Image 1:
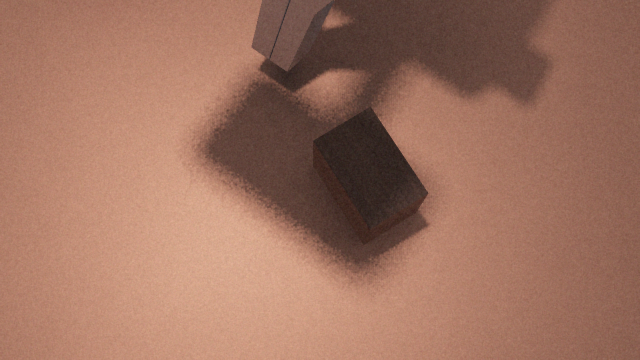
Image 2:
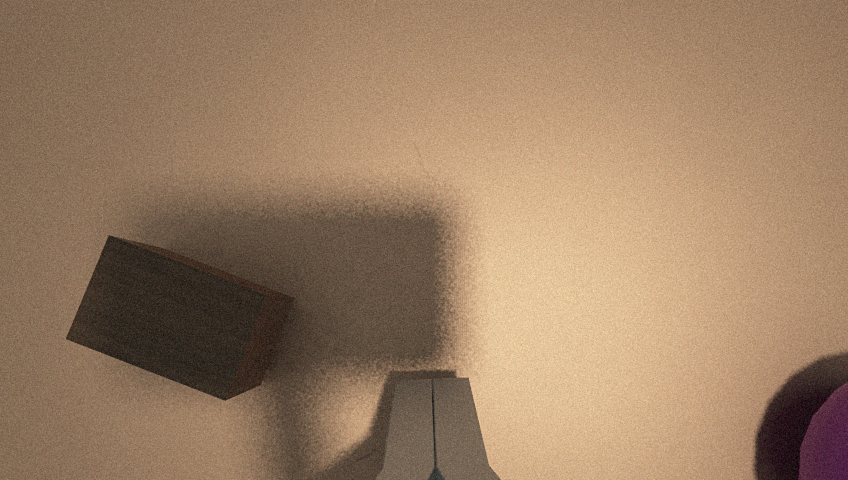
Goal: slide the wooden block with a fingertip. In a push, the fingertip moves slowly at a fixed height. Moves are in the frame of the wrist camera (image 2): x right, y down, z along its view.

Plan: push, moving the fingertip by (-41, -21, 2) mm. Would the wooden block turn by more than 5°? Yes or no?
Yes

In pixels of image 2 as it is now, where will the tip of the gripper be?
(258, 314)
